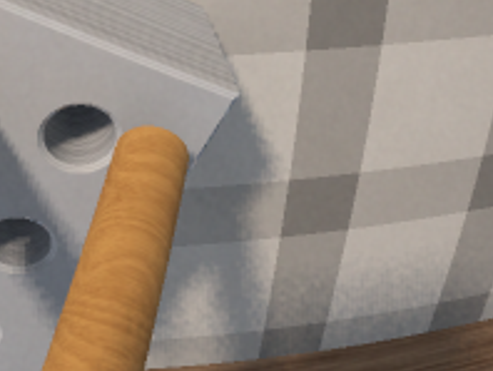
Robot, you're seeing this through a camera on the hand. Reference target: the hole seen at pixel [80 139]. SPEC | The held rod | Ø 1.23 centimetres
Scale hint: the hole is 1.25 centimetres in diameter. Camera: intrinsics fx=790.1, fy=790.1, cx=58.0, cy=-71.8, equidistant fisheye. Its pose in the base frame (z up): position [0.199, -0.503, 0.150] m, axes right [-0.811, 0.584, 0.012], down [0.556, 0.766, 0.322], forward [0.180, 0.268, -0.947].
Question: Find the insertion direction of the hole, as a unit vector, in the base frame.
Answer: [0.00, 0.00, -1.00]
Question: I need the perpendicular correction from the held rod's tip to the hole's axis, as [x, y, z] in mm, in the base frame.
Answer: [9.9, -5.9, 0.0]
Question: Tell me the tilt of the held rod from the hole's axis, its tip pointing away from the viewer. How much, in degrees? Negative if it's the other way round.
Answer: -5
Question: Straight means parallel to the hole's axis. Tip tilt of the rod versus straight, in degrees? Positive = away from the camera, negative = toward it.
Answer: -5°
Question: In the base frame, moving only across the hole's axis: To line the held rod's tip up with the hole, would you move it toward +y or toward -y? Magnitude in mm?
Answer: 5.9 mm -y
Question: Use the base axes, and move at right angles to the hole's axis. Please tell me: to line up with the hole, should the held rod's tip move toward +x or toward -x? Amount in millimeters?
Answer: 9.9 mm +x
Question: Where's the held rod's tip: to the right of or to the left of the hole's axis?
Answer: Right
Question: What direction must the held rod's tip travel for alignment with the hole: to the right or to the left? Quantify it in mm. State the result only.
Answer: 11.5 mm left
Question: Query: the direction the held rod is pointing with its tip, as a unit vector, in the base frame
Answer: [-0.28, 0.06, -0.96]
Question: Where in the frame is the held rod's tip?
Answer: (151, 154)
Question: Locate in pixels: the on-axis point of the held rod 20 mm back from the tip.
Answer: (128, 243)
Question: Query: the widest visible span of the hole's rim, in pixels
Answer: 73
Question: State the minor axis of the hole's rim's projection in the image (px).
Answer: 60
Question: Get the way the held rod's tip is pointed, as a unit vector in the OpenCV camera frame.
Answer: [0.25, -0.42, 0.87]
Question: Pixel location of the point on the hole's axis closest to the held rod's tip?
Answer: (81, 161)
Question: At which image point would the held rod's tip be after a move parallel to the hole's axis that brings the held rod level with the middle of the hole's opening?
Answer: (147, 133)
